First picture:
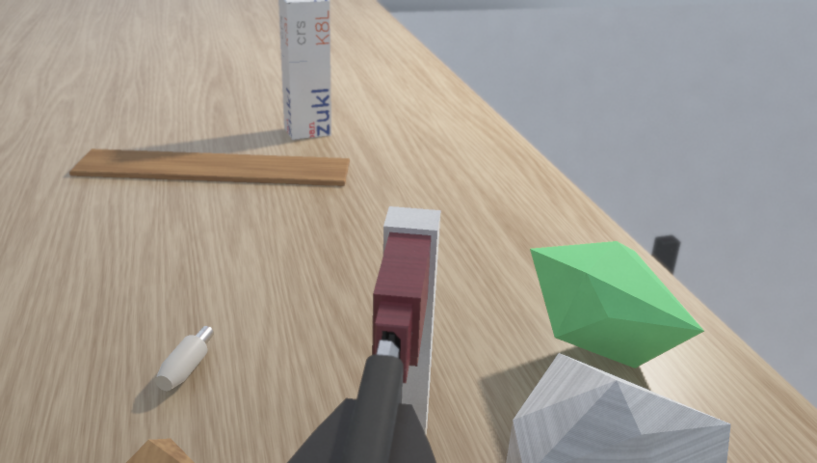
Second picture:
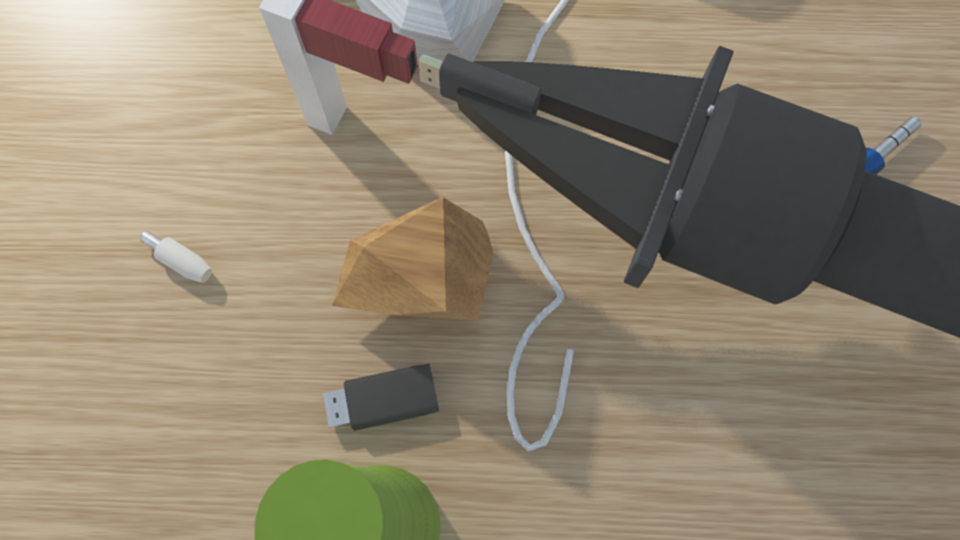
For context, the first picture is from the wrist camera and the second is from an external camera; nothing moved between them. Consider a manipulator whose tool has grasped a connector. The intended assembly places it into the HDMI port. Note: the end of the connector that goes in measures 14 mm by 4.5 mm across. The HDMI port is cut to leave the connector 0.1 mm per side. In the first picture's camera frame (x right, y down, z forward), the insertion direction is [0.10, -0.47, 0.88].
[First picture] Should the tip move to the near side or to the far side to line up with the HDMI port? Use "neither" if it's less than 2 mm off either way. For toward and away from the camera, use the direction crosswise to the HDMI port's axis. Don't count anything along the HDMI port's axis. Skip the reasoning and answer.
neither

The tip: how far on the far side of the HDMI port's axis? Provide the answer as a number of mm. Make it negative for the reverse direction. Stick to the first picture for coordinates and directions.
0.0
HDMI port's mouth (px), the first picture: [390, 354]
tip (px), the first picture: [388, 364]
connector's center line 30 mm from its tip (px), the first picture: [370, 454]
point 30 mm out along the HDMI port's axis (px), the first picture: [373, 442]
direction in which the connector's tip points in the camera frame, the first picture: [0.10, -0.47, 0.88]
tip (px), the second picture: [421, 66]
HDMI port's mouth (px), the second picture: [412, 62]
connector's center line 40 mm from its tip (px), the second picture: [522, 104]
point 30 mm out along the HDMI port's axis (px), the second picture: [487, 91]
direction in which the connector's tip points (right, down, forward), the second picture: [-0.92, -0.37, 0.11]
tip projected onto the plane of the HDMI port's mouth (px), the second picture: [412, 62]
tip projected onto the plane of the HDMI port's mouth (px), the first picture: [390, 354]
